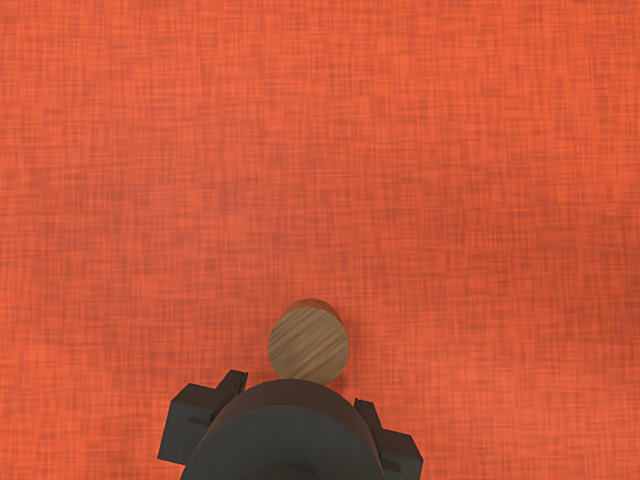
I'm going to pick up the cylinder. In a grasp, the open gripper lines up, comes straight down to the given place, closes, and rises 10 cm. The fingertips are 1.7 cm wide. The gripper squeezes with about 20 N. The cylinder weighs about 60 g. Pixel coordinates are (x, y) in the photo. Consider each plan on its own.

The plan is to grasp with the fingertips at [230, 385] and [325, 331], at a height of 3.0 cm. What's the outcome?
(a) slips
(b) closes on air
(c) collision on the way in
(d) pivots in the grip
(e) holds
c

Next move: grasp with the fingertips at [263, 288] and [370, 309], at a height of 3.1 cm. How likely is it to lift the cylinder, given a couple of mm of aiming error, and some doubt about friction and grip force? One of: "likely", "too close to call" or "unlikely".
unlikely

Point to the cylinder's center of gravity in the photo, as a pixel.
[309, 339]

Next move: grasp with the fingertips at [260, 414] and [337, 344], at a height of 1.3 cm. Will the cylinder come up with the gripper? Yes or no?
No

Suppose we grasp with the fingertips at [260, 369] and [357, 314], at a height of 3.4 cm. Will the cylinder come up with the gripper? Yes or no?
Yes

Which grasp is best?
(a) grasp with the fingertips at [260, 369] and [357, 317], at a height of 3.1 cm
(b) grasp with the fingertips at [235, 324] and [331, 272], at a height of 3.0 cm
(a)

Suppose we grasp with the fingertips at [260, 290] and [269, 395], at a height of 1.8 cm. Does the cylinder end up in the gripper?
No

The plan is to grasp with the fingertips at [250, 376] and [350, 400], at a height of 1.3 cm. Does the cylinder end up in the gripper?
No

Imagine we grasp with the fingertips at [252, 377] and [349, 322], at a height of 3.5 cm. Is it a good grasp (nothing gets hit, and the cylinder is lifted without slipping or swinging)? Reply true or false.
true

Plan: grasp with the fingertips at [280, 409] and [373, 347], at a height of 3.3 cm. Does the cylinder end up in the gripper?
No.

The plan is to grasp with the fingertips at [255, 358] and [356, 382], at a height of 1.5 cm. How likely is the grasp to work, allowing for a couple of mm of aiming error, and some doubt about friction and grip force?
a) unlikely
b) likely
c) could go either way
c
